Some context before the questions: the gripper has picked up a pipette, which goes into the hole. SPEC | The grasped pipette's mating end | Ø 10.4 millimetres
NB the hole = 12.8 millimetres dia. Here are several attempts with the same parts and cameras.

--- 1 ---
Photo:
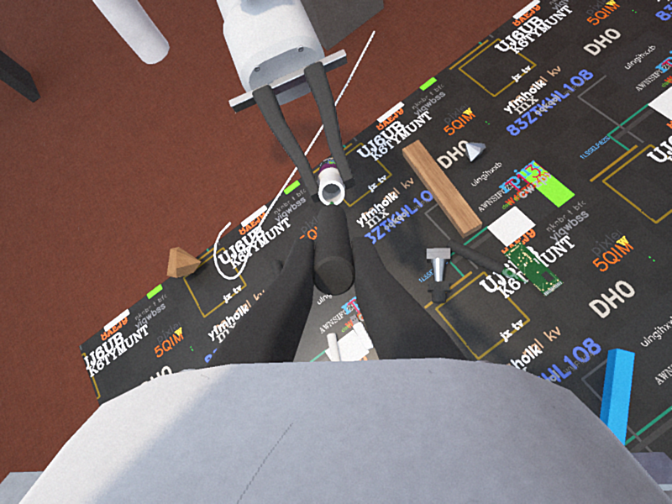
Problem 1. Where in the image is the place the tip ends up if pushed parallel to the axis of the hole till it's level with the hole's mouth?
(331, 191)

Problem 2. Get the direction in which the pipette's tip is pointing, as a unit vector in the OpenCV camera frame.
[-0.02, -0.35, 0.94]

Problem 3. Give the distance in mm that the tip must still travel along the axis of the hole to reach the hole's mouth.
Hard to tell when looking along the axis: probably 20 to 47 mm. A side view would settle it.

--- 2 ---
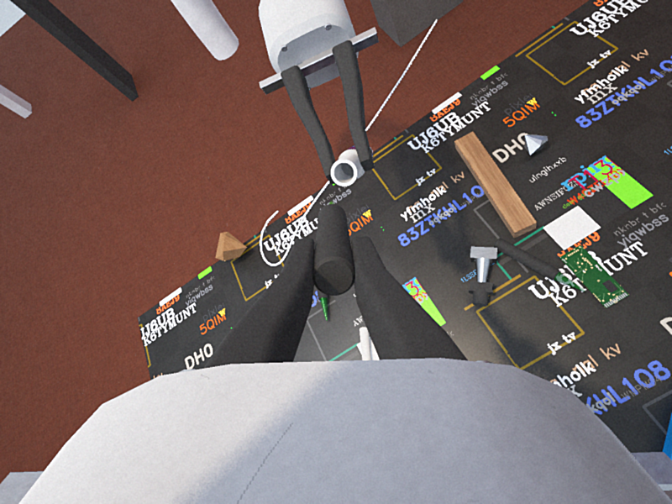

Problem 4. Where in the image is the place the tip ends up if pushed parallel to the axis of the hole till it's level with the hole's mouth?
(340, 192)

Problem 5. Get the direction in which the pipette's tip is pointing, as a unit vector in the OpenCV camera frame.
[-0.02, -0.35, 0.94]

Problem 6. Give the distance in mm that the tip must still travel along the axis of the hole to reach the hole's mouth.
Hard to tell when looking along the axis: probably 18 to 43 mm. A side view would settle it.

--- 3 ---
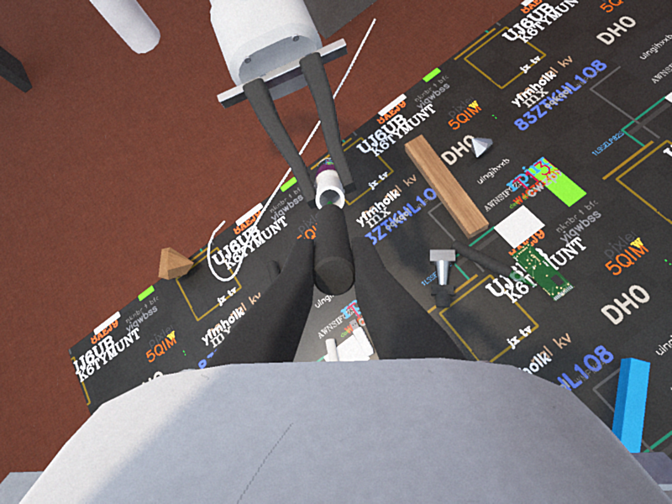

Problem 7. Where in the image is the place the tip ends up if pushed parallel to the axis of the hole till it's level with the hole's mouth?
(329, 200)

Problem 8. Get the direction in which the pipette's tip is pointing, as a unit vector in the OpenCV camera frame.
[-0.03, -0.35, 0.93]

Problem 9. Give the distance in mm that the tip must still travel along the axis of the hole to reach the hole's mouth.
Hard to tell when looking along the axis: probably 0 to 20 mm. A side view would settle it.

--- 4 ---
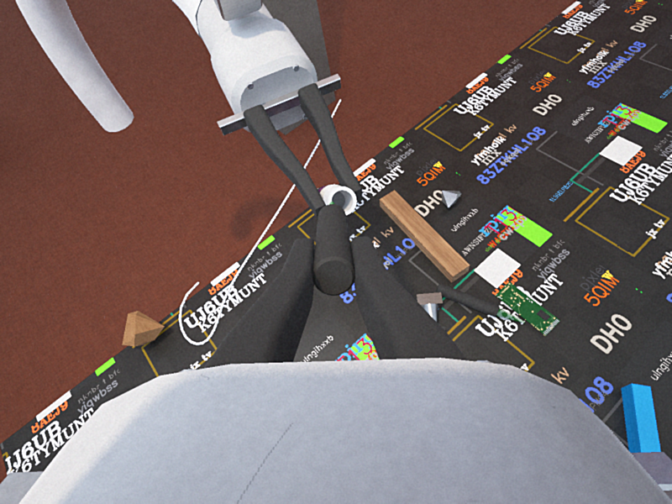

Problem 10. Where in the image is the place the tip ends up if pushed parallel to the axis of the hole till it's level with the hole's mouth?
(331, 203)

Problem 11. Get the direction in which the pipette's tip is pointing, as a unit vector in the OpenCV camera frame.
[-0.02, -0.35, 0.94]

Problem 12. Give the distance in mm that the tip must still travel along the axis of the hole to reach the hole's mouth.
Hard to tell when looking along the axis: probably 0 to 16 mm. A side view would settle it.

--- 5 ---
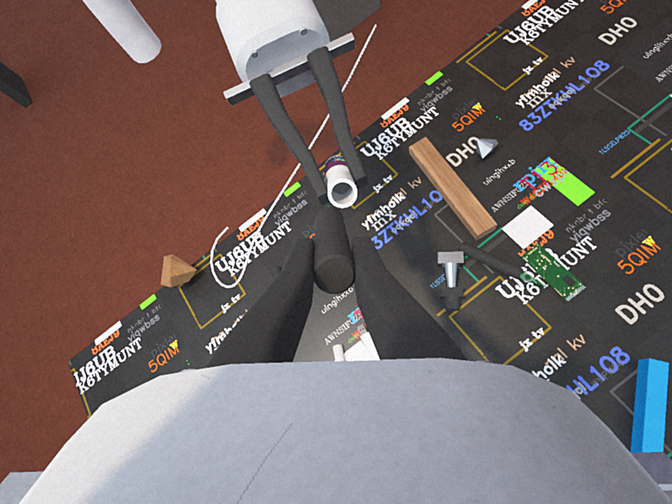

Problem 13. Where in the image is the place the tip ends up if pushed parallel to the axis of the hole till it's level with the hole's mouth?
(327, 206)

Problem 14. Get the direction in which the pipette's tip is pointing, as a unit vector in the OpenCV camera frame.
[-0.04, -0.33, 0.94]

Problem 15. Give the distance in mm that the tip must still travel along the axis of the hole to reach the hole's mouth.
Hard to tell when looking along the axis: probably 0 to 13 mm. A side view would settle it.

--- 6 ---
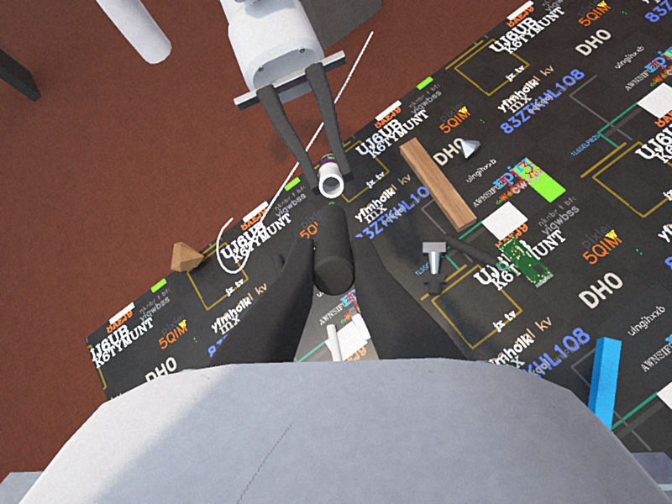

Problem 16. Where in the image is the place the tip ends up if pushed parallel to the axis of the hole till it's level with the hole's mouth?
(331, 185)

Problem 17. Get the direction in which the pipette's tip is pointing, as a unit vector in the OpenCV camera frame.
[-0.02, -0.35, 0.94]

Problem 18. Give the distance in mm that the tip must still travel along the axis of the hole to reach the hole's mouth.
Hard to tell when looking along the axis: probably 38 to 66 mm. A side view would settle it.

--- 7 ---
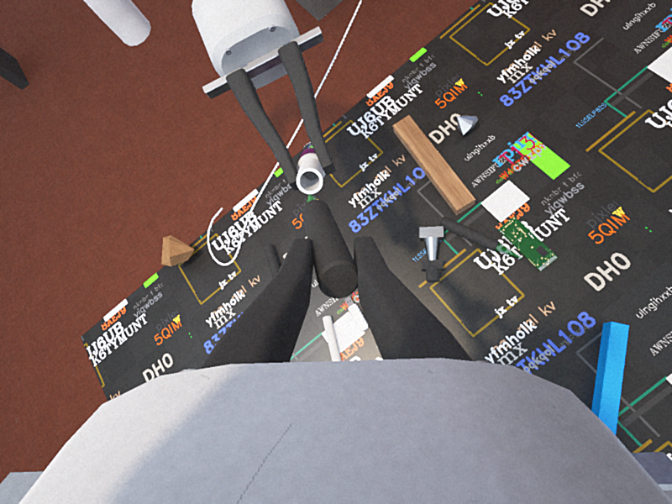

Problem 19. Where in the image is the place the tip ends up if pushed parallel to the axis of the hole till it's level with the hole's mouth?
(312, 183)

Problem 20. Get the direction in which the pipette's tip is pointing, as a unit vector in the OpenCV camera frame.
[-0.15, -0.40, 0.90]

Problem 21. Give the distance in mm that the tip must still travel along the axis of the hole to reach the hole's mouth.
Hard to tell when looking along the axis: probably 18 to 44 mm. A side view would settle it.

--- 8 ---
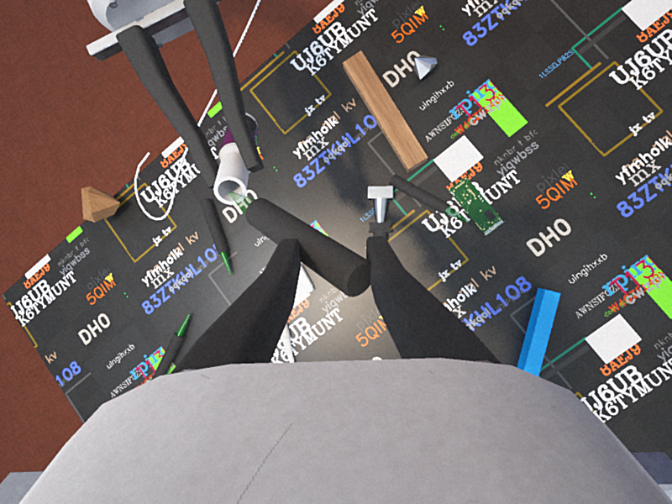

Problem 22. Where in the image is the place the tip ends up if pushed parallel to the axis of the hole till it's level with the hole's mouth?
(231, 188)

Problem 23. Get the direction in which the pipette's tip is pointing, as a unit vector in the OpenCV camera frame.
[-0.62, -0.39, 0.68]

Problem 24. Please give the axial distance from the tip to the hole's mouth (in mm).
5.0 mm
